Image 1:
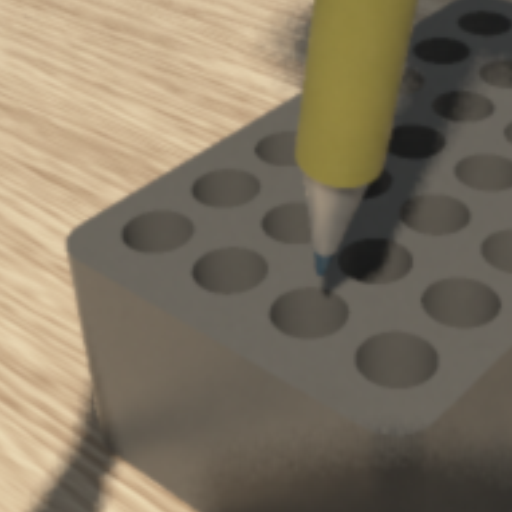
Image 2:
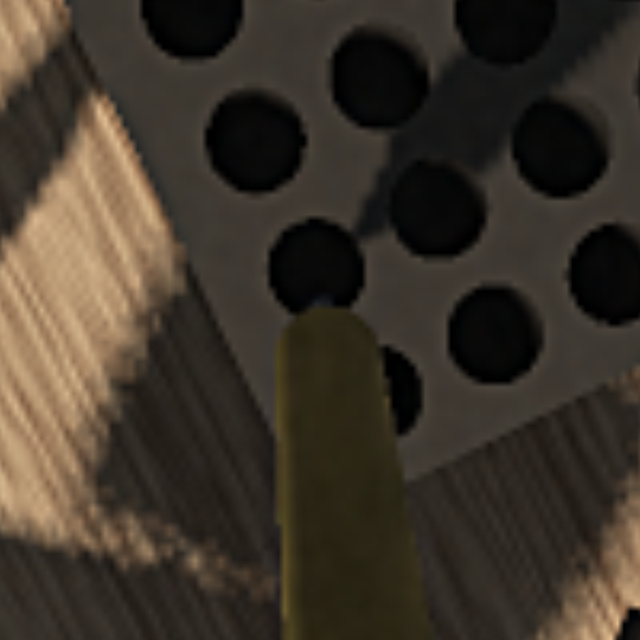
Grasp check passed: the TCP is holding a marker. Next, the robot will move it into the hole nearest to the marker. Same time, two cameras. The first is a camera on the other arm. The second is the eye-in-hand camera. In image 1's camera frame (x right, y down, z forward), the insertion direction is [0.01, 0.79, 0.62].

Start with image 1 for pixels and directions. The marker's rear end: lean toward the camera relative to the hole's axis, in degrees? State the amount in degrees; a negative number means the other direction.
12
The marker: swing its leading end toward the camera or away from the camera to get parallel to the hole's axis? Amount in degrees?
toward, 12°
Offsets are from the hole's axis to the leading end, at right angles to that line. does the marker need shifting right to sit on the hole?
no
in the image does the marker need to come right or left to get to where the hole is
left
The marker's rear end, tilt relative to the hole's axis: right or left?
right
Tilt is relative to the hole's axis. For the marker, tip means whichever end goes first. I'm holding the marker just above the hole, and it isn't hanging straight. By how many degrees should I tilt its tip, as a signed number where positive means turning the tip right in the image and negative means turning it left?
6°
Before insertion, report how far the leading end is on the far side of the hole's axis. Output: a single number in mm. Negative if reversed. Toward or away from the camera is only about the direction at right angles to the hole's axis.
-2.7
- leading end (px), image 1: (320, 273)
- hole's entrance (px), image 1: (309, 312)
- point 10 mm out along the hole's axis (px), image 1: (308, 260)
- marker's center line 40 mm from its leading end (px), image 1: (356, 54)
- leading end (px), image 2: (321, 300)
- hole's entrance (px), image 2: (316, 270)
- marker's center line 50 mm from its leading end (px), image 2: (336, 441)
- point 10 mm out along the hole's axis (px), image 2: (316, 272)
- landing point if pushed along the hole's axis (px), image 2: (320, 297)
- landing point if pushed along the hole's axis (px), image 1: (320, 323)
